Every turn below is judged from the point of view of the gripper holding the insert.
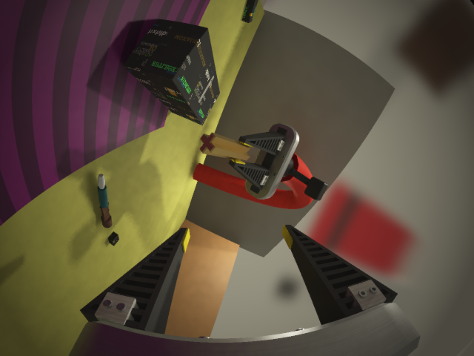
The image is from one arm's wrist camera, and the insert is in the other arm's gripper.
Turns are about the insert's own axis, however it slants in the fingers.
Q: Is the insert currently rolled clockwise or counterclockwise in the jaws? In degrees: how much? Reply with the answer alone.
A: counterclockwise, 19°
